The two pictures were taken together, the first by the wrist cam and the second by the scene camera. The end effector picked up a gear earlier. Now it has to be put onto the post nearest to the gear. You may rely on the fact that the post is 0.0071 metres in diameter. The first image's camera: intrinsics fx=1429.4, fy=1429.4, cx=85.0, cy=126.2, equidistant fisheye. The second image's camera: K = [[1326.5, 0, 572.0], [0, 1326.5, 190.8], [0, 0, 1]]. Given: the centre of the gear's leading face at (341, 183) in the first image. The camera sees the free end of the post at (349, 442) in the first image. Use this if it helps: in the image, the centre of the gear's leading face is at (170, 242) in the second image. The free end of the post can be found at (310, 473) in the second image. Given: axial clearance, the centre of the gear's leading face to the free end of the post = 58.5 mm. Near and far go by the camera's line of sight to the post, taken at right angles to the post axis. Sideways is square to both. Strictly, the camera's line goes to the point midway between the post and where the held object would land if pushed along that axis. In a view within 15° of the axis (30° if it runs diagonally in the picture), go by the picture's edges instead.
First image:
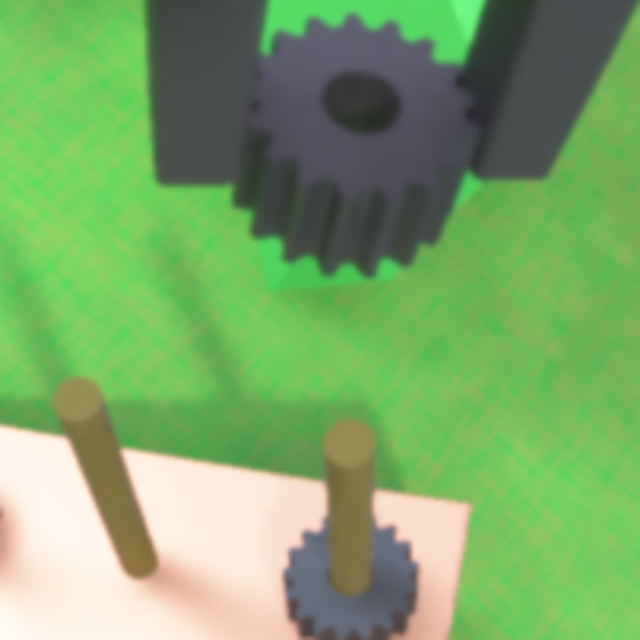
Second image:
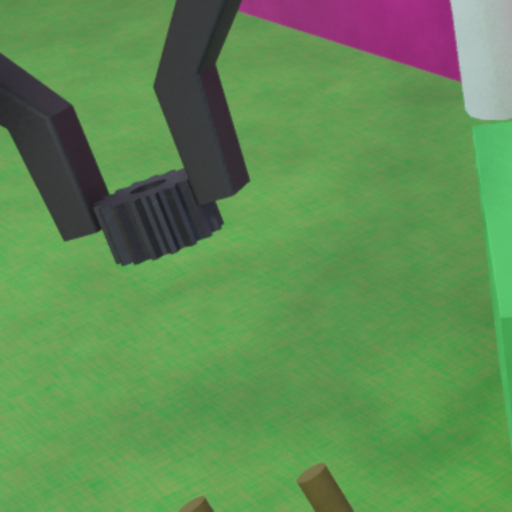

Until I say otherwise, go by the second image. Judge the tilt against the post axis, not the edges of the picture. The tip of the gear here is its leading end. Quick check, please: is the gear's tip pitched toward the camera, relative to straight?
No

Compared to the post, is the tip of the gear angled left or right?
Left.

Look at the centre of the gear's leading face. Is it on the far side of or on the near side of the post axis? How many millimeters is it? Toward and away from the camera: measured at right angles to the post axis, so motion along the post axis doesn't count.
0.8 mm to the far side

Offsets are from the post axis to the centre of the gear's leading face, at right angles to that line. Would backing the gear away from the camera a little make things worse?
Yes
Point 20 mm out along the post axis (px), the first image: (347, 373)
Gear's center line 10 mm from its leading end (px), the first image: (357, 119)
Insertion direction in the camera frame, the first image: [0.17, 0.61, 0.77]
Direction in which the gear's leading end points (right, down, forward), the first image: [-0.02, 0.63, 0.77]
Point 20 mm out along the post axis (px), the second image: (263, 397)
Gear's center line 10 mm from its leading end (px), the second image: (152, 198)
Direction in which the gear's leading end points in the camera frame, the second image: [0.29, 0.92, 0.26]
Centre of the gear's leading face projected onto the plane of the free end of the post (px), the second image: (312, 470)
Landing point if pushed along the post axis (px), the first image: (348, 436)
